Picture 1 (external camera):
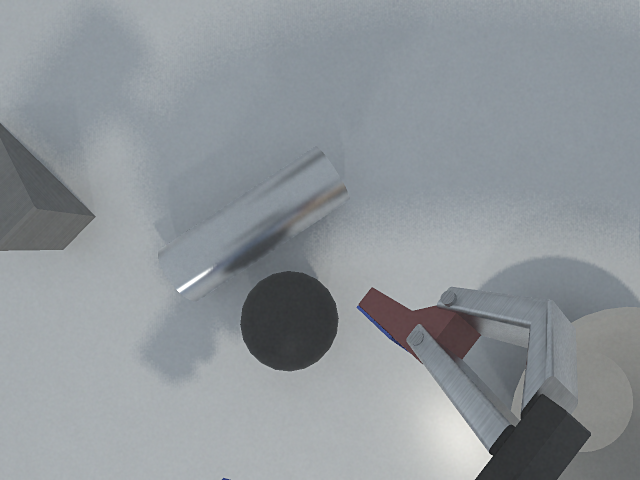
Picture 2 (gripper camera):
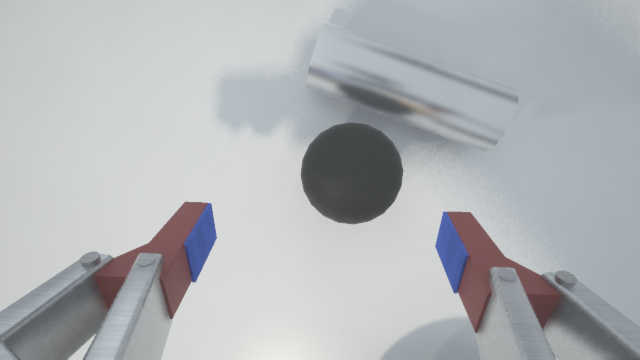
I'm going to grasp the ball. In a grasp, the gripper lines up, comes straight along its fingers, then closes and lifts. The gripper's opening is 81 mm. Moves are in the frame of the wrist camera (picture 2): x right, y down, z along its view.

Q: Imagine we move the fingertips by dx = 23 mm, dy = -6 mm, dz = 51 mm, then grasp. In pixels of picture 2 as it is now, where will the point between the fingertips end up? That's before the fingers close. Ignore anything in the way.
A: [369, 199]

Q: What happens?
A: It's held firmly, and lifts cleanly.

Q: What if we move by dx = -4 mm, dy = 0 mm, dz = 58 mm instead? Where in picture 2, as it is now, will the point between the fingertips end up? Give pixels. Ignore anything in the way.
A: [316, 210]

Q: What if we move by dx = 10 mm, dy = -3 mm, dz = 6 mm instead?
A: [352, 215]

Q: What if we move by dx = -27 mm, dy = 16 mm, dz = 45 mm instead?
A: [270, 245]

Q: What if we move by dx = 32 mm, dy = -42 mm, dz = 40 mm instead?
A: [390, 126]

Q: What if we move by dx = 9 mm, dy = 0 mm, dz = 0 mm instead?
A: [352, 224]

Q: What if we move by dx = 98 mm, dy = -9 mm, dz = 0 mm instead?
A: [598, 199]
